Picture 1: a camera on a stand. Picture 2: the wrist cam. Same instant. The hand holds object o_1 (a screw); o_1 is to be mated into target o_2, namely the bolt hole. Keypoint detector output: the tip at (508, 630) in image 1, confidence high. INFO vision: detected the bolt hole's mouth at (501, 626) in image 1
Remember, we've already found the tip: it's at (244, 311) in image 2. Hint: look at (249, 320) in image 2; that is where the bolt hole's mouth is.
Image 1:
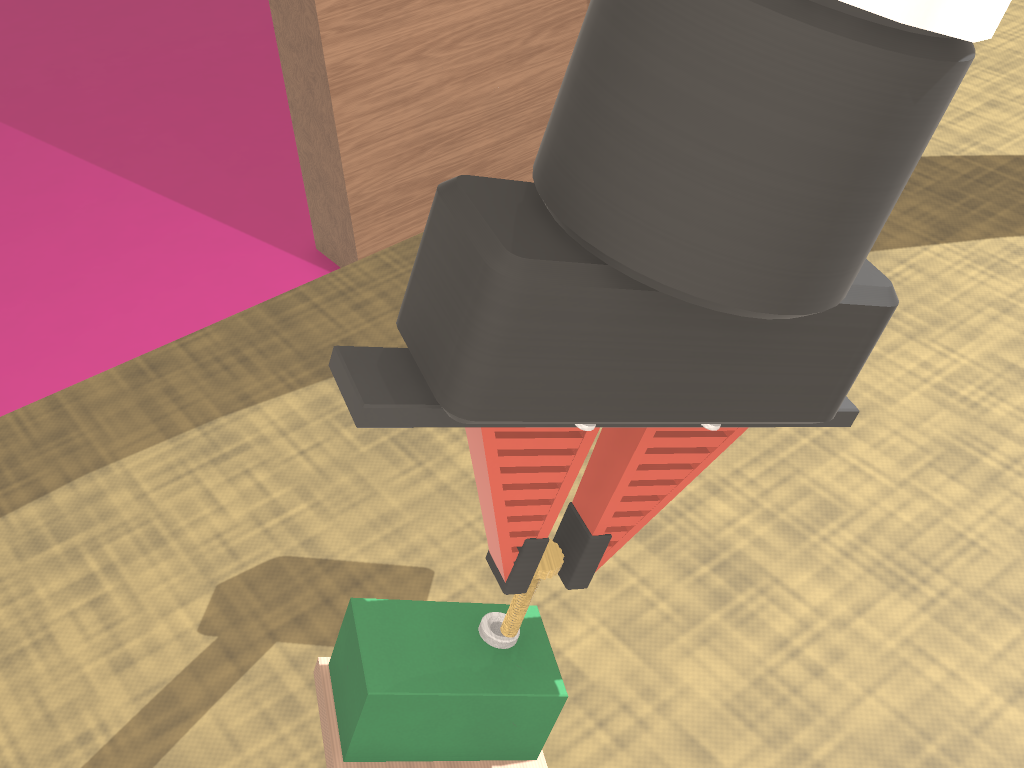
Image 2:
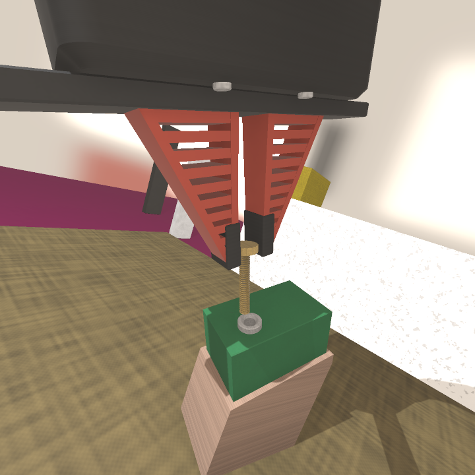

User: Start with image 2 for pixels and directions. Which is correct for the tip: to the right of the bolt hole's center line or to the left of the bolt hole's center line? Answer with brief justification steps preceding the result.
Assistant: Tip at (244, 311), bolt hole at (249, 320)
Gap along the axis ≈ 2.3 mm
Pushed straight in, it lands at (244, 315)
Its miss has a component of 5.0 px left
Scale that way ≈ 2.14 px/mm
Offset = 5.0 / 2.14 = 2.3 mm
So: Left
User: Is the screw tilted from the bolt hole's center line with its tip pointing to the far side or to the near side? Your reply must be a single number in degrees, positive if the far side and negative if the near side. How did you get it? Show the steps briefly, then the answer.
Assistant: If it were straight, the screw would be seen about 51° from end-on
It's seen about 58° from end-on
Its rear end leans 58 - 51 = 7° to the far side, so its tip points to the near side
So: -7
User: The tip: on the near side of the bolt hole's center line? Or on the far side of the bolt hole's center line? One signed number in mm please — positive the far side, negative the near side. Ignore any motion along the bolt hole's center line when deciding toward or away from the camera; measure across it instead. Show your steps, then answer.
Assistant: Image 2: tip at (244, 311), bolt hole at (249, 320)
Image 1: tip at (508, 630), bolt hole at (501, 626)
Let g be the gap along the axis, d the offset away from image 2's camera, and s the offset to the right in image 2
s ≈ -2.3 mm
In image 2 it looks 3.7 mm out along the axis: 0.75 g + 0.66 d + 0.01 s = 3.7
In image 1 it looks -0.3 mm out along the axis: 0.74 g - 0.68 d - 0.02 s = -0.3
Solving: g = 2.3 mm, d = 3.0 mm
So: 3.0
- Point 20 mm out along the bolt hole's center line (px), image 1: (523, 574)
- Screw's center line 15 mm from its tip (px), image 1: (523, 596)
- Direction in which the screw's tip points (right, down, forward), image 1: [-0.26, 0.73, 0.63]
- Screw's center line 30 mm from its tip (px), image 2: (244, 251)
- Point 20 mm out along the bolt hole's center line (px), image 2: (249, 283)
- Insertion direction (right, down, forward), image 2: [0.02, 0.92, 0.38]
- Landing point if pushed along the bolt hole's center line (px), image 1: (506, 636)
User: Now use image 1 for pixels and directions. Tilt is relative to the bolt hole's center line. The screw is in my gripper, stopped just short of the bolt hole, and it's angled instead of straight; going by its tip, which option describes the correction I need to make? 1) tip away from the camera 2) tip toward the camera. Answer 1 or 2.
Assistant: 2
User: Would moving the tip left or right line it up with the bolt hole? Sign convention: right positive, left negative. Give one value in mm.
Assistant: -2.4
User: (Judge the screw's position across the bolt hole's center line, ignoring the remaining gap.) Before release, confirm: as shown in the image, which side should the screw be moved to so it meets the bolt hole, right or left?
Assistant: Left
